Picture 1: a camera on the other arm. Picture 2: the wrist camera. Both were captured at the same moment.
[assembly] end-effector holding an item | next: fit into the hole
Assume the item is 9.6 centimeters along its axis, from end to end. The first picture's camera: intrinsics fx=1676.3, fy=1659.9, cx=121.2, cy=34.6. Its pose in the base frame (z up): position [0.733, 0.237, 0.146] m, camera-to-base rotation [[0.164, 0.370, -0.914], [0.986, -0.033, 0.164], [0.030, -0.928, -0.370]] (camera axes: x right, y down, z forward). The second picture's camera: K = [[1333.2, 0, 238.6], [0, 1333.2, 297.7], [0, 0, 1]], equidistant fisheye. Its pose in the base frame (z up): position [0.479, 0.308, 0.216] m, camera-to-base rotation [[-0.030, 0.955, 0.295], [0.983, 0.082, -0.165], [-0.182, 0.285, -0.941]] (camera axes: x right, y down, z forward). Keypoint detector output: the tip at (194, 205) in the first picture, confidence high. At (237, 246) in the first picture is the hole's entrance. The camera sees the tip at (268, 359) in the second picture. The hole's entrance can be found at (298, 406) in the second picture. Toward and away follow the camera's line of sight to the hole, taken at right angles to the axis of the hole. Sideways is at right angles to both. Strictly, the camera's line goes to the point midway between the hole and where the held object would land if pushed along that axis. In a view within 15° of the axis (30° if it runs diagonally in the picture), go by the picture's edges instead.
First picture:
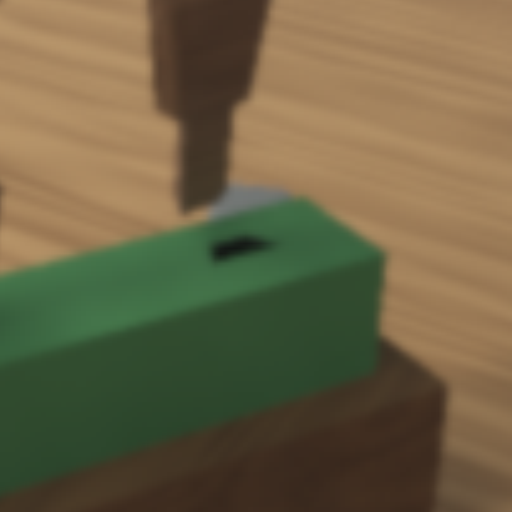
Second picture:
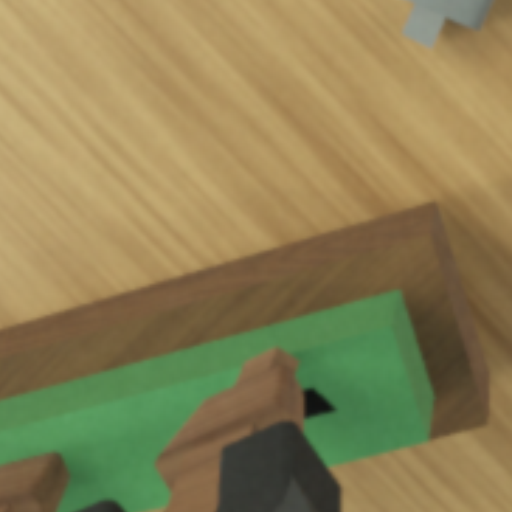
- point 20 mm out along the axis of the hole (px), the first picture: (246, 105)
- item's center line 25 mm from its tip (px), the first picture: (208, 30)
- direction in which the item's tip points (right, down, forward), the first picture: [-0.05, 0.92, 0.38]
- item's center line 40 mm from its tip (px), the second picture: (218, 482)
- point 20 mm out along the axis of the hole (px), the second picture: (276, 462)
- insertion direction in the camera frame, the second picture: [0.18, -0.29, 0.94]
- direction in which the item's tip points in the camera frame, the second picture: [0.16, -0.30, 0.94]
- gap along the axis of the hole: 2.3 mm
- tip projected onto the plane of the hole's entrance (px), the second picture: (271, 354)
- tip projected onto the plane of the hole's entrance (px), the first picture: (193, 221)

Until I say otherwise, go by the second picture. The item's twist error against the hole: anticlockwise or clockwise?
The twist error is anticlockwise.

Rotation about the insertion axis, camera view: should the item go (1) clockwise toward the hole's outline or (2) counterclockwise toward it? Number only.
1

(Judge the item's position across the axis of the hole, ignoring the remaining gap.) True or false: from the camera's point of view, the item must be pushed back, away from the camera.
True

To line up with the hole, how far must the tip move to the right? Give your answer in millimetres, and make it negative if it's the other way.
6.4

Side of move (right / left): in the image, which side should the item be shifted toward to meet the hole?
Right
